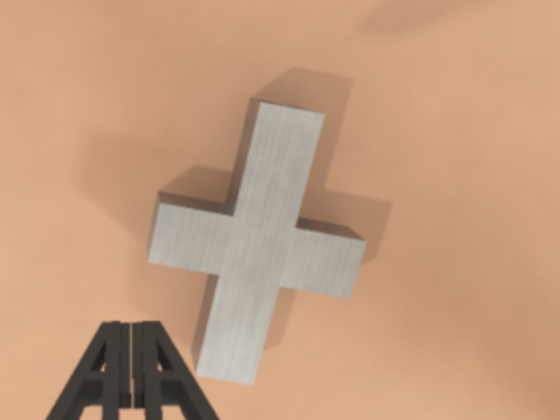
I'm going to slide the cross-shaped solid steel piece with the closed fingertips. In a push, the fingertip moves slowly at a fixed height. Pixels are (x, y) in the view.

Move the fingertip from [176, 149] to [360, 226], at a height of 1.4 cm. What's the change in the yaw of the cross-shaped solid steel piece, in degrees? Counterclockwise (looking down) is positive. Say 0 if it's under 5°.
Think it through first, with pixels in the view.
In the view, it goes mostly right.
The center of mass is at [251, 243].
The push's line passes above the center of mass.
Pushing right, above the center of mass, turns it clockwise.
Answer: -55
